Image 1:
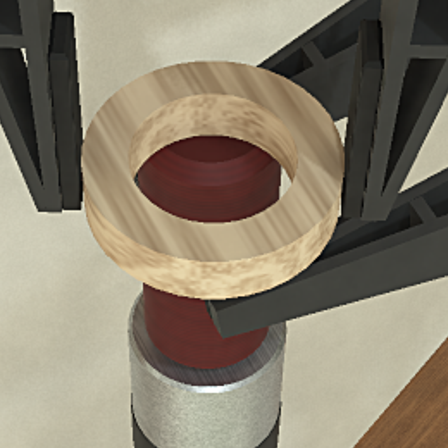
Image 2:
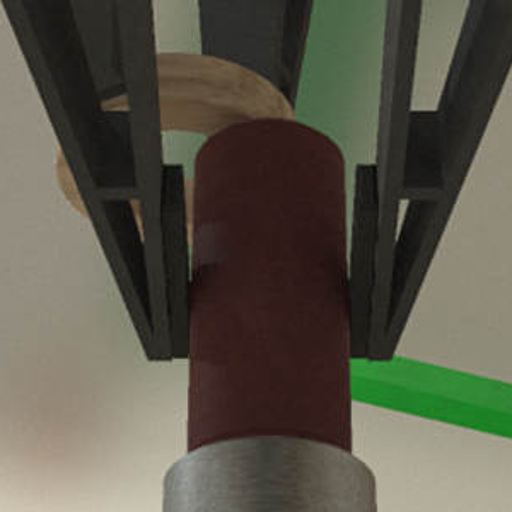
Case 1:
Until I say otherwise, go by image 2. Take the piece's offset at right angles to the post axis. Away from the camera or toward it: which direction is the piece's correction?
Toward the camera.
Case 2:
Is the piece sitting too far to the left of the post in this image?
Yes
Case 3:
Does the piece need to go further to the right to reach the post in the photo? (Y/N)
Y
